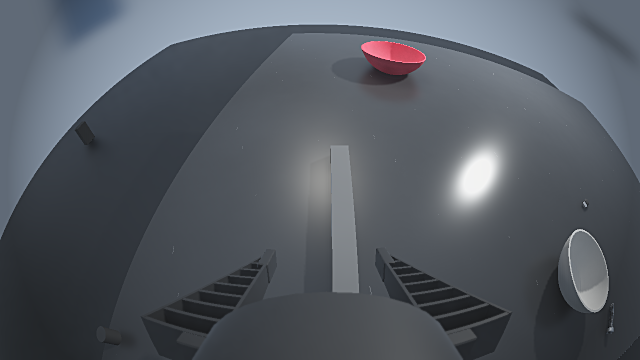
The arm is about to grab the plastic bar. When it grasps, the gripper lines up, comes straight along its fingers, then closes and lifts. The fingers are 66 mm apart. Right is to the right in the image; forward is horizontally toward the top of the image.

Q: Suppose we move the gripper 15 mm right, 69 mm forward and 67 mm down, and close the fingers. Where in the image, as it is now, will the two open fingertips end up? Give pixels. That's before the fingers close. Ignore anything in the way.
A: [308, 218] and [370, 217]

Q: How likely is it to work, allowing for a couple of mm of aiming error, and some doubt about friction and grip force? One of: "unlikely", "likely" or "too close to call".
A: likely

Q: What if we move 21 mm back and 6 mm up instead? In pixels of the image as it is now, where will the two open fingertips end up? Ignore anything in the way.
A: [271, 285] and [380, 284]

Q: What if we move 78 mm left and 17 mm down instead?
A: [190, 258] and [265, 265]

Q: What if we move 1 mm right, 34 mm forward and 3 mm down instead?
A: [282, 216] and [370, 215]

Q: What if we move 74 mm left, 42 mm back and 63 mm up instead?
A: [107, 272] and [214, 300]

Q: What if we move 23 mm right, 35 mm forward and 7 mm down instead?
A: [311, 218] and [396, 215]

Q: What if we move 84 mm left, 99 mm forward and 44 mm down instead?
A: [221, 184] and [277, 184]

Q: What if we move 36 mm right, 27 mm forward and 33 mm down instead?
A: [329, 241] and [404, 238]

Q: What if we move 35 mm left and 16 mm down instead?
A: [236, 263] and [323, 266]
